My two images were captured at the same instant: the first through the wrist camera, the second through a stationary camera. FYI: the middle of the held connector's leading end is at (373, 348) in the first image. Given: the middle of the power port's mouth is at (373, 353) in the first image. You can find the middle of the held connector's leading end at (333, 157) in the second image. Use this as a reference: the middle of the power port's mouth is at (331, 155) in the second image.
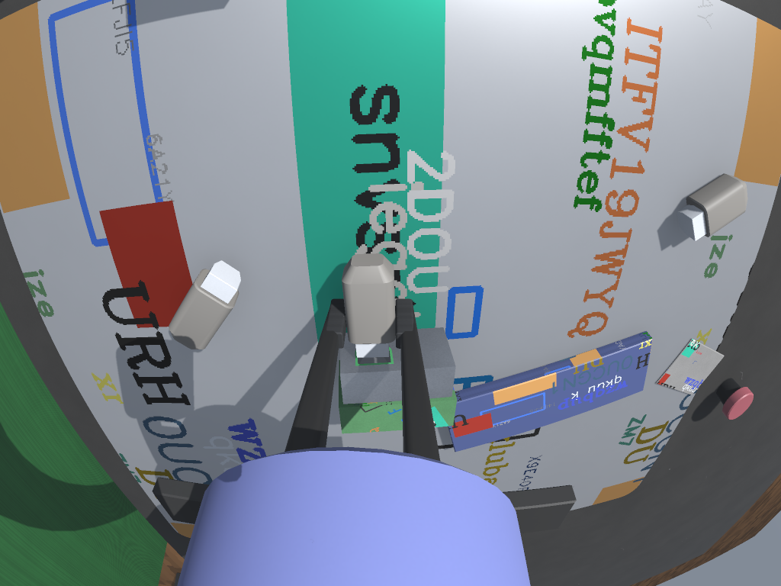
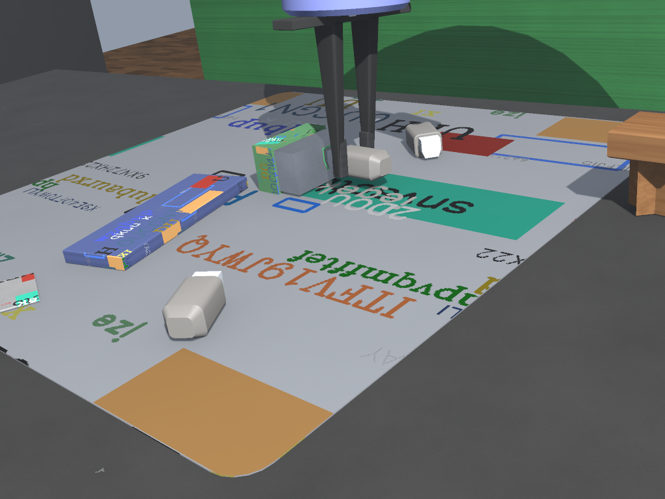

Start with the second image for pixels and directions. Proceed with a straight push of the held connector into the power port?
No. Swing the held connector's back end 2 deg toward the camera, pivoting on its leading end. Turn it 5 deg counterclockwise, as seen from its back end. Move the held connector 1 mm up in the image. Then push it straight in.
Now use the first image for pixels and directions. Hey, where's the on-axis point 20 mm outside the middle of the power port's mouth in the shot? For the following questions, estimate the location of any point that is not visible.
(372, 317)
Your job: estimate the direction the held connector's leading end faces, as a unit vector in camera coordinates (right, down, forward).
[0.03, 0.86, 0.52]
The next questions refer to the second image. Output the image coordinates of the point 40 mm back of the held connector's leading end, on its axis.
(379, 165)
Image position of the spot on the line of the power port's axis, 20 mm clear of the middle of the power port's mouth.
(353, 159)
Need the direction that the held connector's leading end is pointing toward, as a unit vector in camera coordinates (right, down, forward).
[-0.76, -0.20, 0.62]
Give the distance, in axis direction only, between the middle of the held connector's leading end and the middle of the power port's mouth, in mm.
2 mm
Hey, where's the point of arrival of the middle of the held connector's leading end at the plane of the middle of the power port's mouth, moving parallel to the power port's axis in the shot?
(331, 157)
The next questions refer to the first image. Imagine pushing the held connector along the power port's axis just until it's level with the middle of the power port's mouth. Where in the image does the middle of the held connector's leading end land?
(373, 351)
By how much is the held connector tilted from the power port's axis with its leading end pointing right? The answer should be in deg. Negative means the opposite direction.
+2
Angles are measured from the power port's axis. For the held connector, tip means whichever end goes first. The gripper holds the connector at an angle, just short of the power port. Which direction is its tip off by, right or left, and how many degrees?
Right, 2 degrees
